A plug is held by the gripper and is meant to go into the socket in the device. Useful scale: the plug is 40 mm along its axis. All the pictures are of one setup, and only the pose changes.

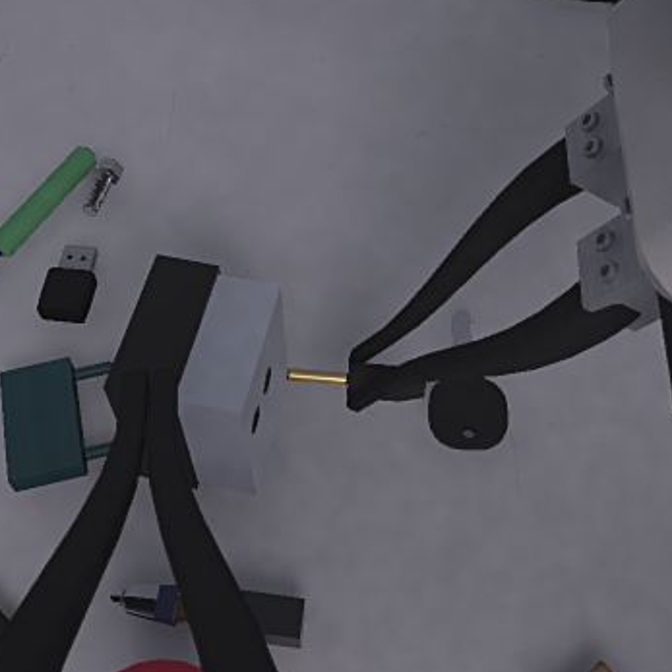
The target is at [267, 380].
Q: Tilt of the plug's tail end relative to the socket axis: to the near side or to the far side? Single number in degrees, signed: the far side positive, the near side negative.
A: 7
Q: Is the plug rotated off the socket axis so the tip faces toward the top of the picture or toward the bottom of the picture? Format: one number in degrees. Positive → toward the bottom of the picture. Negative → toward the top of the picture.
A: 7

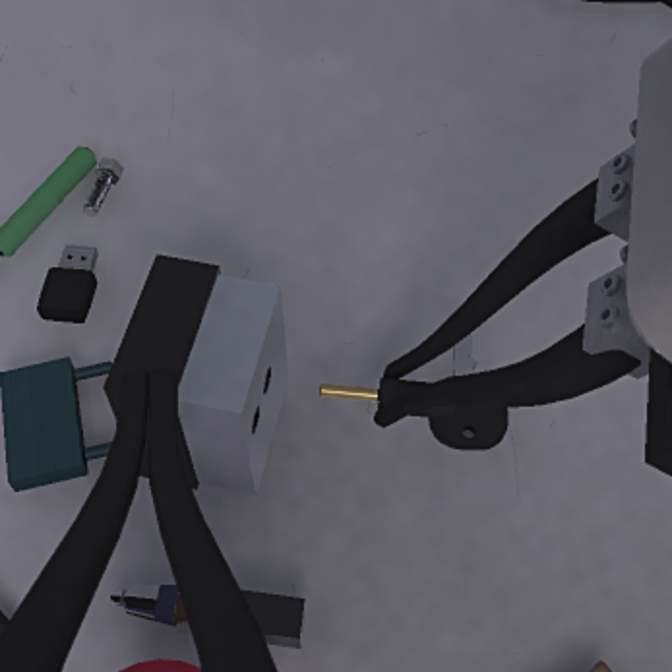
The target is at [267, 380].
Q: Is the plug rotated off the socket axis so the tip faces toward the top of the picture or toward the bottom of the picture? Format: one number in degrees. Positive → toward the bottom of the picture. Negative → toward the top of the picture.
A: 6

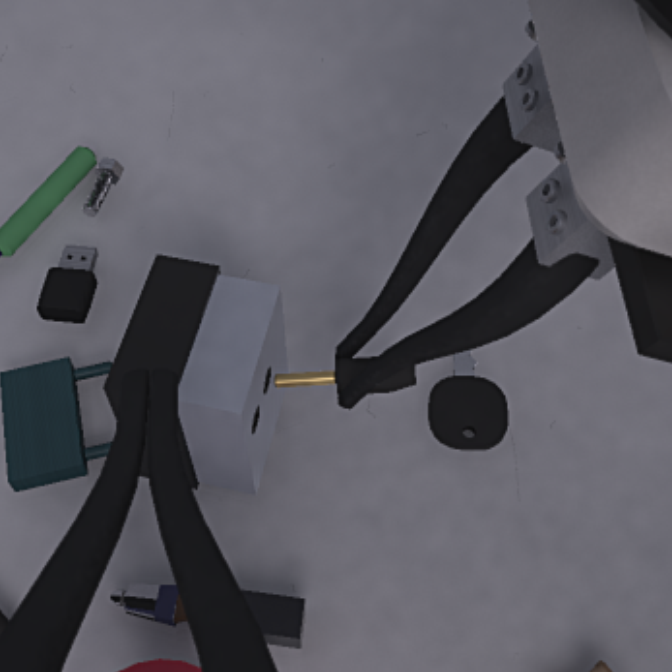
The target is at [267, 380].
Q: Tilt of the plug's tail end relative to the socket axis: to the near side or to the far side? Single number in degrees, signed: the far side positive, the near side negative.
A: 4
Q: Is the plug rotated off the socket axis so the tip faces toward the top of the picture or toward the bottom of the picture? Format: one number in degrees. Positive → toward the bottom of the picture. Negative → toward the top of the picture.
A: 15

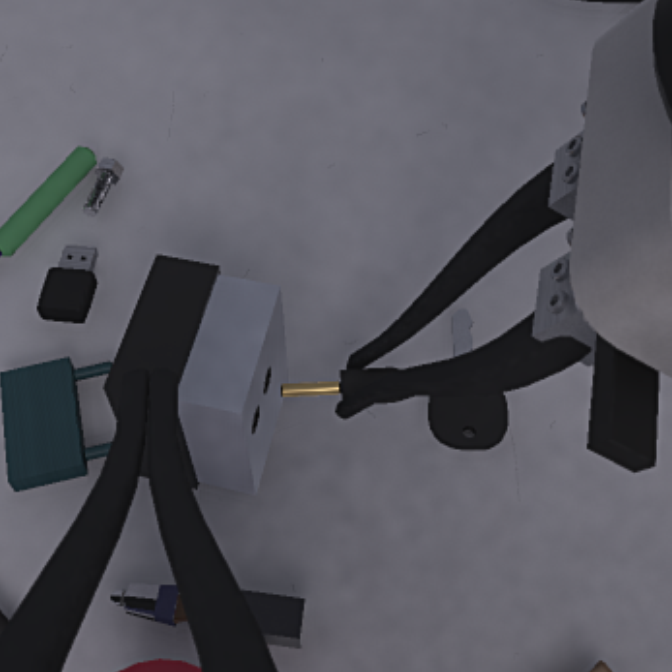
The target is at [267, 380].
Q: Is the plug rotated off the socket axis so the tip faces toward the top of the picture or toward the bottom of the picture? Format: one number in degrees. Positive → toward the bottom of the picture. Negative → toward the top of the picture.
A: 14

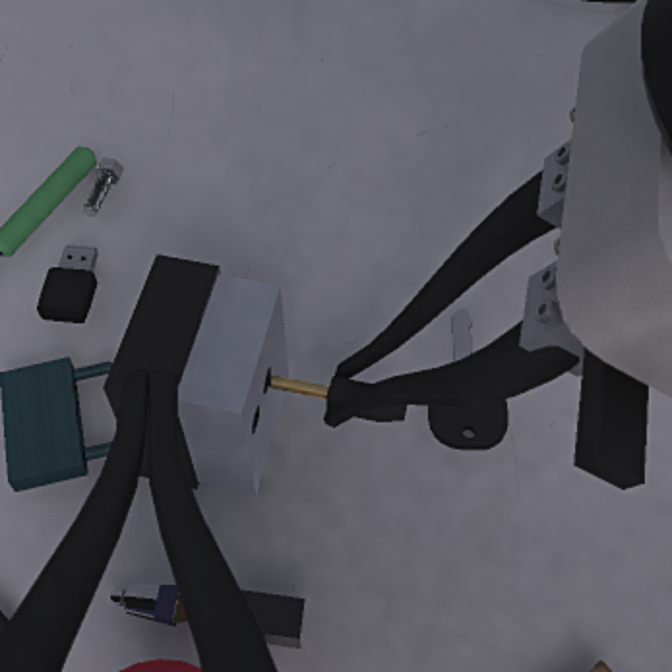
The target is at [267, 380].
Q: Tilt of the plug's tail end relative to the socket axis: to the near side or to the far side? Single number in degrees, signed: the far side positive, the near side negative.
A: 0
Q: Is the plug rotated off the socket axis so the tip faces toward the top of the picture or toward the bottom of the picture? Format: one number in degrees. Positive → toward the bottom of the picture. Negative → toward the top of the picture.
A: 0

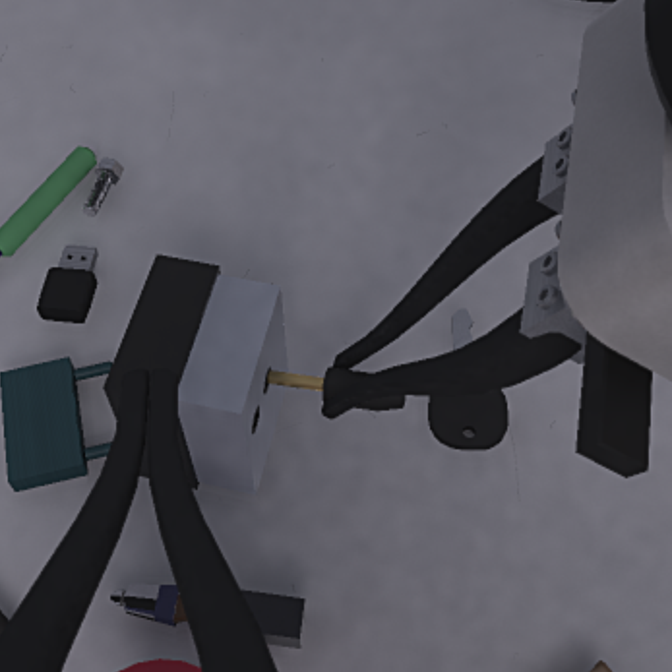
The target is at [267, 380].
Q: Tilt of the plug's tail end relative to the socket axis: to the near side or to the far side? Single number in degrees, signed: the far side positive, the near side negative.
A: -7
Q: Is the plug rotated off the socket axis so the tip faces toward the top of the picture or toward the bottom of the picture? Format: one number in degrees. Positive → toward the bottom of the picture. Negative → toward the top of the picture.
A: 3

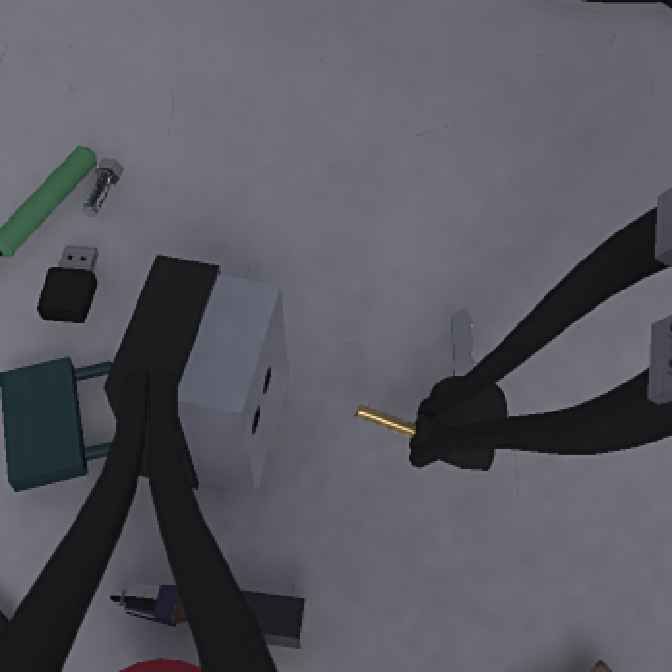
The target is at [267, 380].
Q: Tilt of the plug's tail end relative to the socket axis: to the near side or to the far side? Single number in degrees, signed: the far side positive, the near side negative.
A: 14
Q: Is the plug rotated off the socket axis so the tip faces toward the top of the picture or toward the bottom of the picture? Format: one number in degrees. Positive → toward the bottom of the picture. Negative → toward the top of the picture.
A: -8

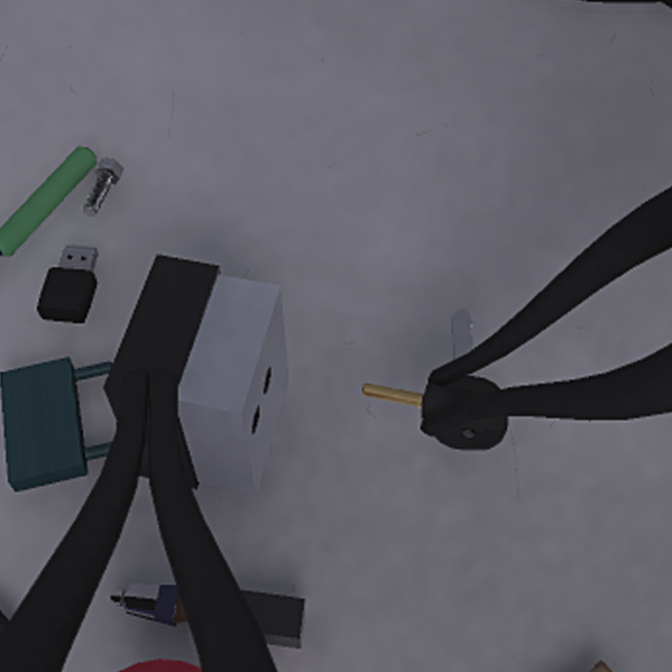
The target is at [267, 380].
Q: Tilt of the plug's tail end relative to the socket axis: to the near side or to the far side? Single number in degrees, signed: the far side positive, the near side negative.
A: -4
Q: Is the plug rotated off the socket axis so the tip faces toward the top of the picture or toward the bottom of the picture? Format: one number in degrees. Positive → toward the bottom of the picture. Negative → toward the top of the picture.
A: 0
